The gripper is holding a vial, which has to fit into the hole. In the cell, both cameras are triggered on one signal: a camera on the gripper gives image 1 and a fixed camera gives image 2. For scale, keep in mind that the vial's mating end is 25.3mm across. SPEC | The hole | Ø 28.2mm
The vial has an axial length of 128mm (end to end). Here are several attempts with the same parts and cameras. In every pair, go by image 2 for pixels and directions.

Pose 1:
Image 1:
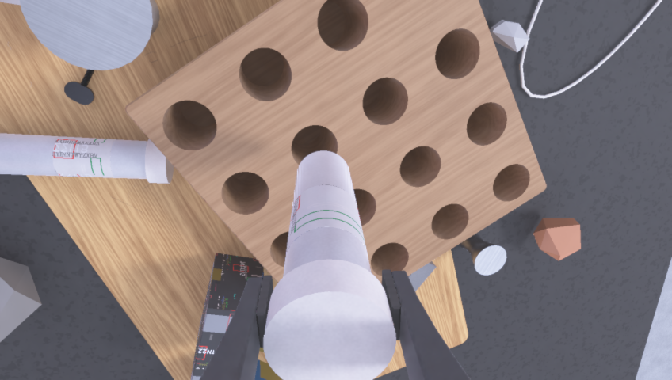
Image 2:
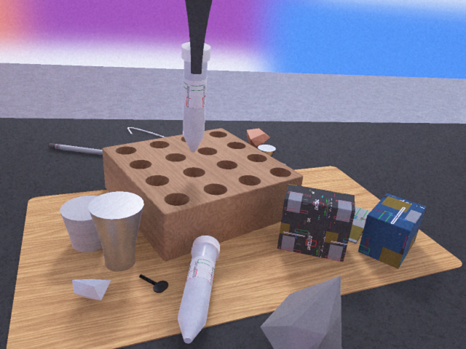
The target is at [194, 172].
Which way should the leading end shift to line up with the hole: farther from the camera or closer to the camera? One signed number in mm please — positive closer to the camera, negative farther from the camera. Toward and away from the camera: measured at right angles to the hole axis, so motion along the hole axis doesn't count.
0
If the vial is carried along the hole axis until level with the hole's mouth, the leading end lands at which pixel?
[192, 172]

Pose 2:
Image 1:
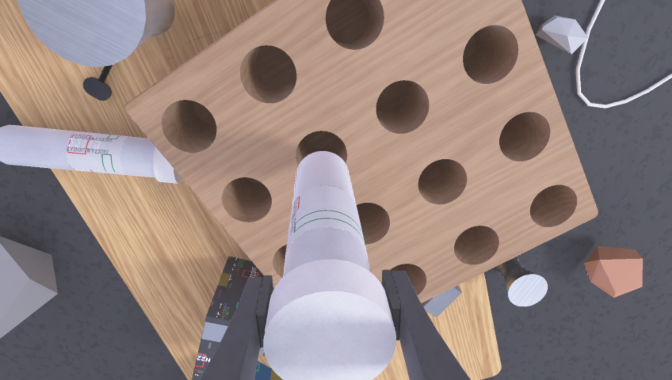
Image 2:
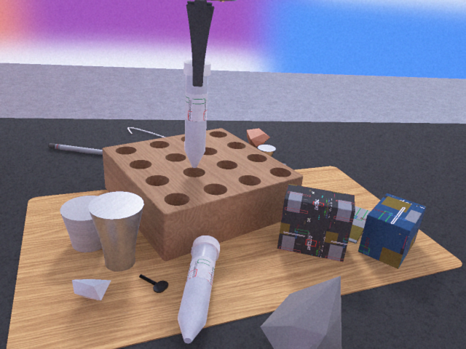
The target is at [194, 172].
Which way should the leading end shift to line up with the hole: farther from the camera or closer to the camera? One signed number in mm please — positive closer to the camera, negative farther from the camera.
0
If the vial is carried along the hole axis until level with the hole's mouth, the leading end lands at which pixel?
[194, 172]

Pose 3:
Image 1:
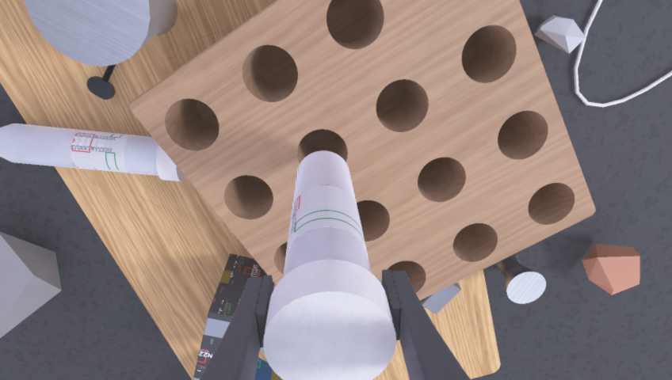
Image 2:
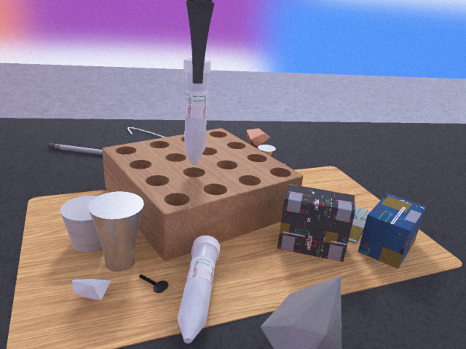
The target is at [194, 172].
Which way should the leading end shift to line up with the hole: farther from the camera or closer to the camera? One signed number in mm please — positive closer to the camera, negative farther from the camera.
0
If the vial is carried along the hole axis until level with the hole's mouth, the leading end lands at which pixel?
[194, 172]

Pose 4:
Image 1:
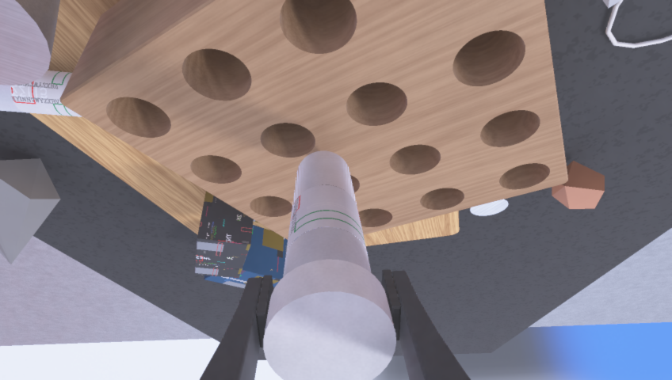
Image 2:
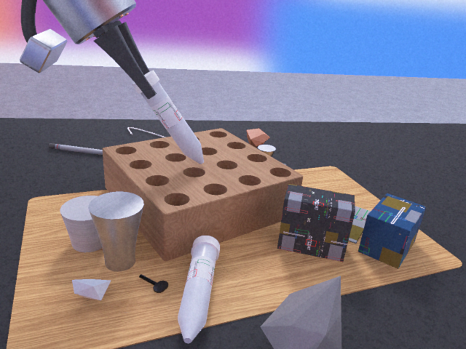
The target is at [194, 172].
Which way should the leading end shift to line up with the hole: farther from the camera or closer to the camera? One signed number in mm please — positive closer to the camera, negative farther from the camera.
18
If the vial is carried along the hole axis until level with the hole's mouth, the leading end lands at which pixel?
[201, 166]
